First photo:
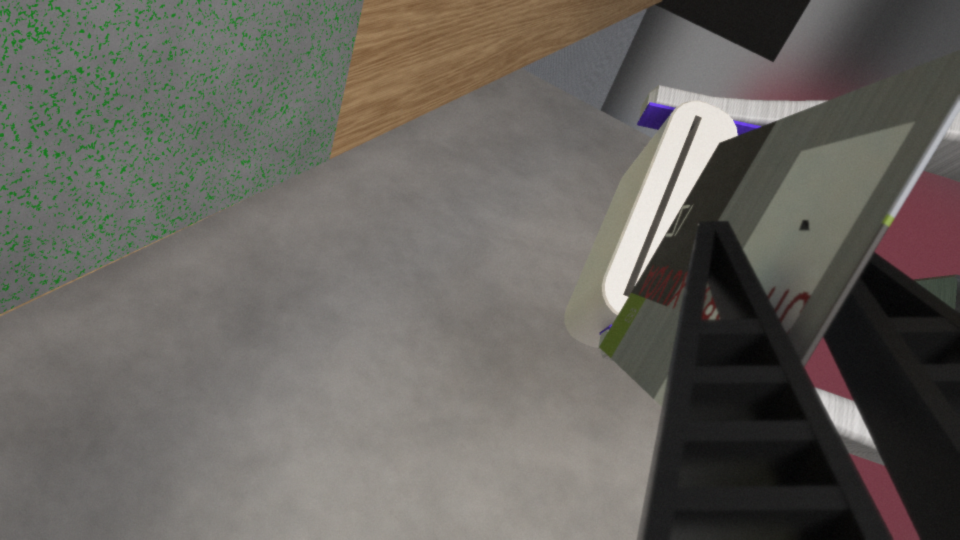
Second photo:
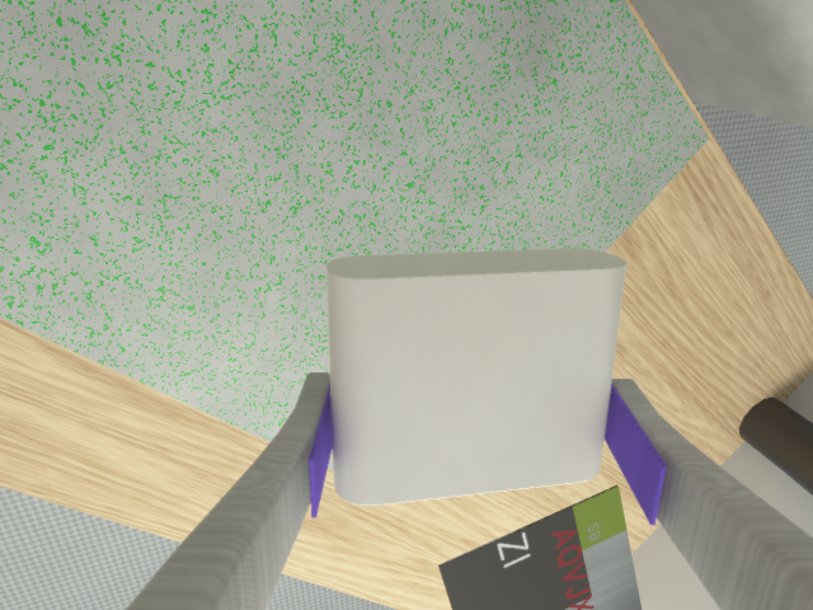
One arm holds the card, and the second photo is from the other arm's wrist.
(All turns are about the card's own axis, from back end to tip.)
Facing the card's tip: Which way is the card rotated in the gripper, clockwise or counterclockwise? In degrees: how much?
Counterclockwise, 30°

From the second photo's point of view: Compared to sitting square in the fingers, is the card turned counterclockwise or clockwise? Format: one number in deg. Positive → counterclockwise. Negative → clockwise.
30
